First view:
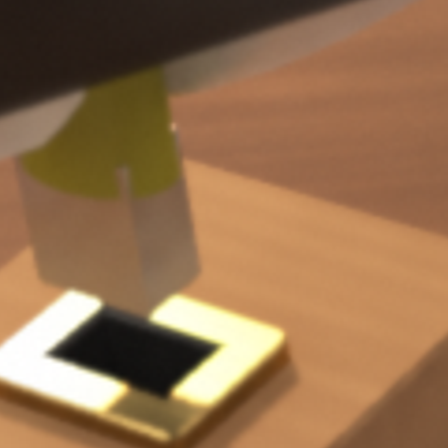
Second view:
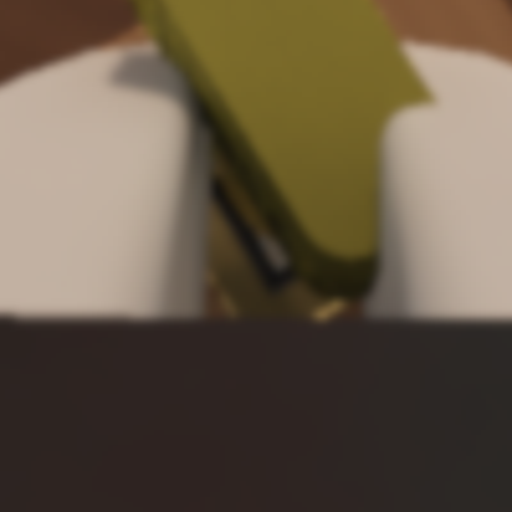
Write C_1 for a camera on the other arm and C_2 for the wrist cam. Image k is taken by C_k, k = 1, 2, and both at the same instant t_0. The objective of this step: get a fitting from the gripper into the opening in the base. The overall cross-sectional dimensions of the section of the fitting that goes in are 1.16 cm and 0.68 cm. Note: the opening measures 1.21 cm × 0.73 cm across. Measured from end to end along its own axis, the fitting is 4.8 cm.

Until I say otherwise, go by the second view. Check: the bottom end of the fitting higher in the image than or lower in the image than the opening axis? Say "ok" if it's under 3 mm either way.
ok
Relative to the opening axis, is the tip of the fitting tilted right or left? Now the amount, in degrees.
0°
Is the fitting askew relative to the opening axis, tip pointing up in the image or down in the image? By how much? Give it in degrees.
0°
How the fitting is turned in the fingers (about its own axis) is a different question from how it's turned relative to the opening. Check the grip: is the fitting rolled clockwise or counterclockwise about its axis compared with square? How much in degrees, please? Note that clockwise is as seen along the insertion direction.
32° counterclockwise
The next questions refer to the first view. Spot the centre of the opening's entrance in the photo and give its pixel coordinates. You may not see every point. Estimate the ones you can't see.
(133, 350)
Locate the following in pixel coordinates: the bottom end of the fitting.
(120, 280)
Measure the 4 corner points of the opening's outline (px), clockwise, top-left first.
(49, 353), (104, 308), (217, 346), (163, 393)
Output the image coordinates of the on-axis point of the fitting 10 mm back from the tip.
(100, 175)
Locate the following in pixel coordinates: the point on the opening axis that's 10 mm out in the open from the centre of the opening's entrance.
(113, 248)
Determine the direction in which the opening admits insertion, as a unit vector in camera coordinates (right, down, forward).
[0.09, 0.75, 0.65]
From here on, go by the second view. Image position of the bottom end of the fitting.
(276, 192)
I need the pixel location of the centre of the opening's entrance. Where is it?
(273, 208)
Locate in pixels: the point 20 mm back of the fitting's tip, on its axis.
(283, 144)
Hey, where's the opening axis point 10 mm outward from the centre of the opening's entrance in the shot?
(275, 187)
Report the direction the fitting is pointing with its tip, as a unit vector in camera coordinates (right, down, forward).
[-0.03, 0.31, 0.95]
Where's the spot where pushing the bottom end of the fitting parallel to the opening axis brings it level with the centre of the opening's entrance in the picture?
(274, 206)
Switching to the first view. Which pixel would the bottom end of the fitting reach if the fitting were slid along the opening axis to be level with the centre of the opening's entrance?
(133, 349)
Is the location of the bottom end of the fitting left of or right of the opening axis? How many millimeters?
0.1 mm right
